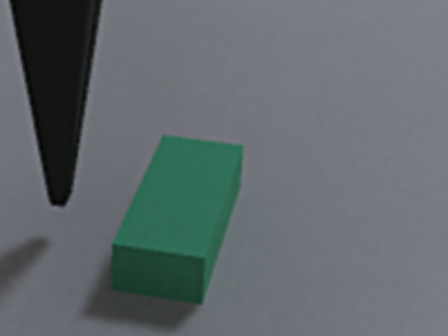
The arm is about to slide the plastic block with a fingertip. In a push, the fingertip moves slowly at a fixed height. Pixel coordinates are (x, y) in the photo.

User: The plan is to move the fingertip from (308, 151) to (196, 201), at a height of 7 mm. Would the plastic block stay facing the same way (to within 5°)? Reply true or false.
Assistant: false
